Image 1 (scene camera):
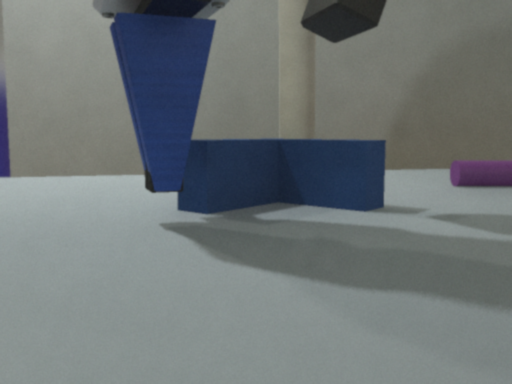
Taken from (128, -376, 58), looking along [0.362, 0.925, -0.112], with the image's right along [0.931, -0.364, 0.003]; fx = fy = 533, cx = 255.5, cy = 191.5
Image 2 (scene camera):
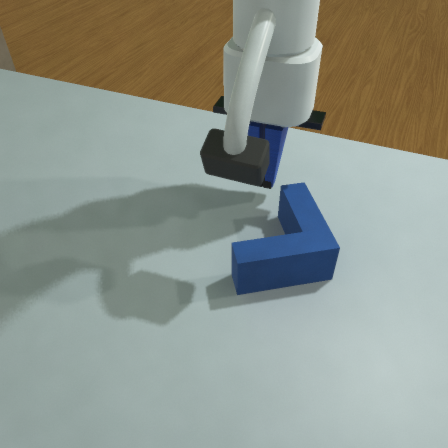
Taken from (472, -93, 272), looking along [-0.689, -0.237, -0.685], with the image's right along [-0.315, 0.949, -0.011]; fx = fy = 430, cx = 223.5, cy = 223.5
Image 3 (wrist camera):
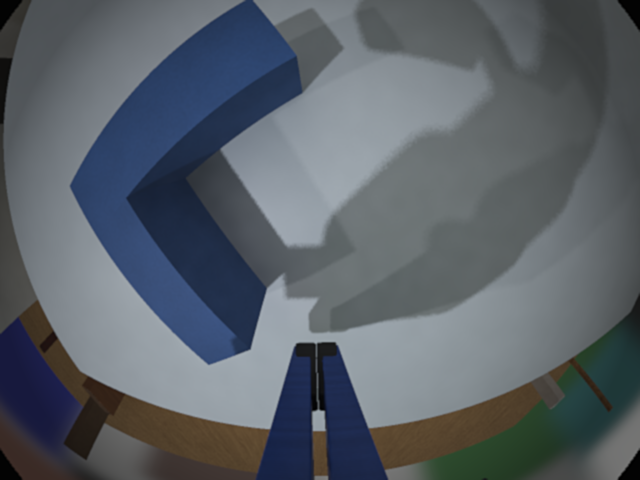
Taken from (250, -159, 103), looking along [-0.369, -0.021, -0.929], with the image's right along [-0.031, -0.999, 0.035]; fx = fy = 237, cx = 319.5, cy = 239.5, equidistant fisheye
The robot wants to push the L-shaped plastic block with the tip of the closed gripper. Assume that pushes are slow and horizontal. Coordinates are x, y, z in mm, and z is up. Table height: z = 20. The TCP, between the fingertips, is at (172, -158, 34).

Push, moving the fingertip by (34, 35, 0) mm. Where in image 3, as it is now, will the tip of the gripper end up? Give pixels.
(216, 287)

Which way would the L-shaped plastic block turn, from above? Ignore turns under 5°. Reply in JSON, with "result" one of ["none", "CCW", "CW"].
{"result": "CW"}

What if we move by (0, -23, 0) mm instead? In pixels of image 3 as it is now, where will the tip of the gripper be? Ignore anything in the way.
(369, 348)
